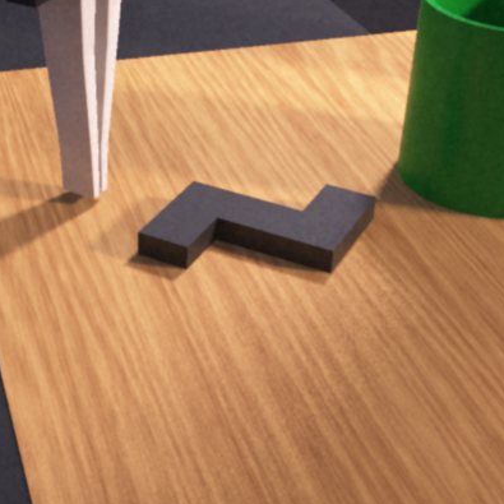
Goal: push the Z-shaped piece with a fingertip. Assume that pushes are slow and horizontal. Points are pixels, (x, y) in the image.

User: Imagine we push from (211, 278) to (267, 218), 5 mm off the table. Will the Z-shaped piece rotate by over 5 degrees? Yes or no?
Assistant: No
